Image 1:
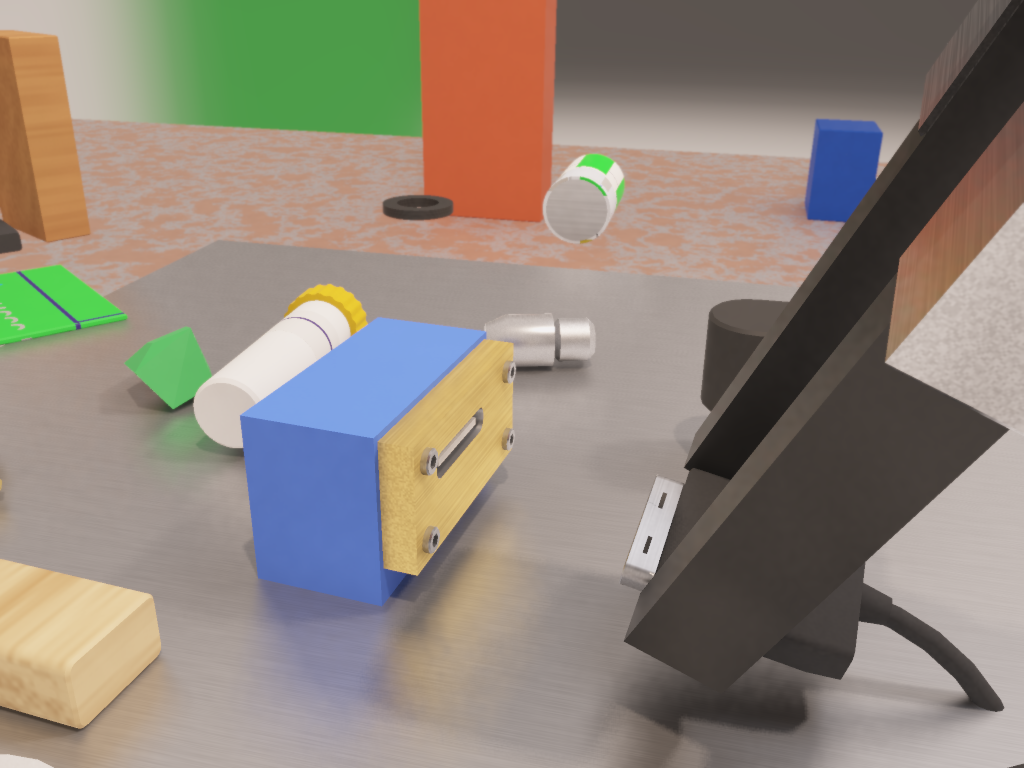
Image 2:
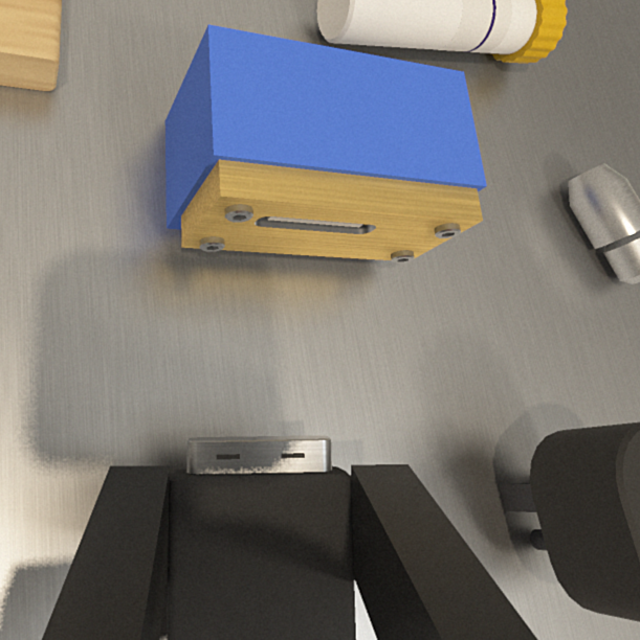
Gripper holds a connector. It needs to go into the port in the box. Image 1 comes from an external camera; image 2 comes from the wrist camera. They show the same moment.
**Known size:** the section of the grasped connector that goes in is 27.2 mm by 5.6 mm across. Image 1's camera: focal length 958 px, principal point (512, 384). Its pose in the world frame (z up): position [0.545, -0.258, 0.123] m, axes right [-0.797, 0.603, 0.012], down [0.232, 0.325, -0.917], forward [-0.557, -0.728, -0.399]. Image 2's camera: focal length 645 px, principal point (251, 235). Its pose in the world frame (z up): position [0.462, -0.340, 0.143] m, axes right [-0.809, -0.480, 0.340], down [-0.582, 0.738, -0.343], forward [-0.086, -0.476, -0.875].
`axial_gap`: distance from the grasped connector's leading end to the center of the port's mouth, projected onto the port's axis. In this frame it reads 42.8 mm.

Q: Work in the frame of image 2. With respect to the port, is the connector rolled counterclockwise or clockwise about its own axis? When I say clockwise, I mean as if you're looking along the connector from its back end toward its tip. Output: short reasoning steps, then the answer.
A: Across its tip, its midline runs from (187, 439) to (330, 436)
Matched to the port, that would run from (189, 442) to (323, 434)
So it's rolled about 16° counterclockwise
Answer: Counterclockwise

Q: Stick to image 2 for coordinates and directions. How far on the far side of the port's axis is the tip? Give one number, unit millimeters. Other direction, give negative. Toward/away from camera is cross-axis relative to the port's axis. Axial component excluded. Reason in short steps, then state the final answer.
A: Image 2: tip at (259, 438), port at (316, 225)
Image 1: tip at (638, 526), port at (461, 441)
Let g be the gap along the axis, d the offset away from image 2's camera, and s the offset to the right in image 2
s ≈ -14.8 mm
In image 2 it looks 39.1 mm out along the axis: 0.94 g + 0.35 d + 0.02 s = 39.1
In image 1 it looks 10.6 mm across the axis (down is positive): 0.6 d - 0.8 s = 10.6
Solving: g = 42.7 mm, d = -2.1 mm
Answer: -2.1

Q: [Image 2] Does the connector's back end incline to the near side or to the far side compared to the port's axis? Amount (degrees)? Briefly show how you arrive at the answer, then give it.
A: If it were straight, the connector would be seen about 87° from end-on
It's seen about 97° from end-on
Its back end leans 97 - 87 = 10° to the far side, so its tip points to the near side
Answer: 10° to the far side

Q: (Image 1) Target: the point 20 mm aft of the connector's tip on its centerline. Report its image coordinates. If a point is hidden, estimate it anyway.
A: (738, 560)

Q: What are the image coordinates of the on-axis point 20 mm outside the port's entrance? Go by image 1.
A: (548, 456)

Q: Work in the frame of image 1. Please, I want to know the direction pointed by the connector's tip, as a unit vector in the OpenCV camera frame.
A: [-0.93, -0.30, 0.20]

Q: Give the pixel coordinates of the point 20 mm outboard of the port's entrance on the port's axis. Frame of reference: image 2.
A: (325, 317)

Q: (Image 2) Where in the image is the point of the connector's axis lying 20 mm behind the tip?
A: (260, 550)

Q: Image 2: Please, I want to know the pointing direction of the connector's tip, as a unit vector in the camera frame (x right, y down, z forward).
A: [-0.01, -0.98, 0.18]

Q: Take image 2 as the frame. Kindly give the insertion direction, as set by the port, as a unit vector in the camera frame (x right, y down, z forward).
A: [-0.06, -0.94, 0.35]

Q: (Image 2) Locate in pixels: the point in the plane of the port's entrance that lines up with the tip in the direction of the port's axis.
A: (247, 227)

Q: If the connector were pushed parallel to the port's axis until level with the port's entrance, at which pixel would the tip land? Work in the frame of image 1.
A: (436, 489)

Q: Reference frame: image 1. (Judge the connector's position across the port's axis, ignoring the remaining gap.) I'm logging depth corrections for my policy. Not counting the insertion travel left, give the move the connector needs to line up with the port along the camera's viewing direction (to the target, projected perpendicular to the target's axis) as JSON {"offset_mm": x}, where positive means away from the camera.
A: {"offset_mm": 10.2}

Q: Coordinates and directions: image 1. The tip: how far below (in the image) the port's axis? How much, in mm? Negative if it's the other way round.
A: 10.9

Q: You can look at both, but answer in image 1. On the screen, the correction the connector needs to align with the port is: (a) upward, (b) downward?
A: (a) upward
